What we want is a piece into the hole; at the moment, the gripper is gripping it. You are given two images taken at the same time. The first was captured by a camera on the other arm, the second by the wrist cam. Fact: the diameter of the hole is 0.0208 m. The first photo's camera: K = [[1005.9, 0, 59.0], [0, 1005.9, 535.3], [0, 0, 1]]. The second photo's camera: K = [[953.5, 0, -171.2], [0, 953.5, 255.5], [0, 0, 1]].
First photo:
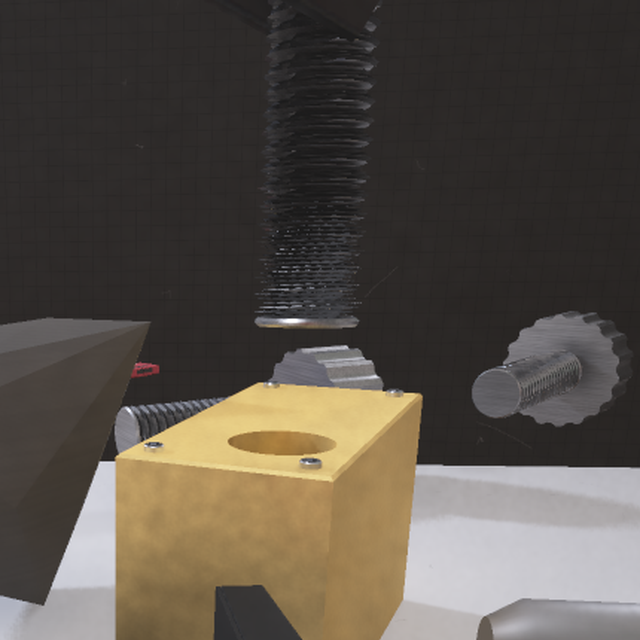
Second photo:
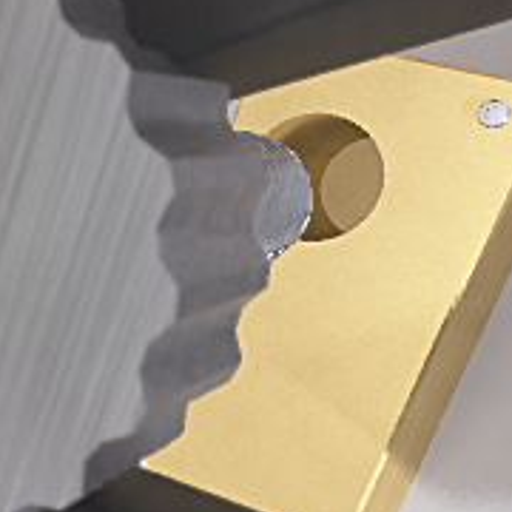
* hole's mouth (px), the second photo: (311,177)
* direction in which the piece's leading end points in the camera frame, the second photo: [0.66, -0.09, 0.74]
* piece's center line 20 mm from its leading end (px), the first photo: (312,215)
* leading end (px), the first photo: (305,326)
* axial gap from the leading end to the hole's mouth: 22 mm
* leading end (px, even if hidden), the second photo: (243,199)
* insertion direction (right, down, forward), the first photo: [0.02, 0.95, 0.32]
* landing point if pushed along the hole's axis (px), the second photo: (287,203)
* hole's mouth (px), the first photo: (281,442)
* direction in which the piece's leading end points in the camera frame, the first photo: [0.00, 0.97, 0.25]
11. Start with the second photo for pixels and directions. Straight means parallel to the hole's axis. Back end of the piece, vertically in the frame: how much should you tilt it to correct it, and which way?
4.3°, up
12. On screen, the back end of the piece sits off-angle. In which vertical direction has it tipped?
Down
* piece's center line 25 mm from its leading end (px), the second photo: (176,207)
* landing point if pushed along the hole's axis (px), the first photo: (299,438)
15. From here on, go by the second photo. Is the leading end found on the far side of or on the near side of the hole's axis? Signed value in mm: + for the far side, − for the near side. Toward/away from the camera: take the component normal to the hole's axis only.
3
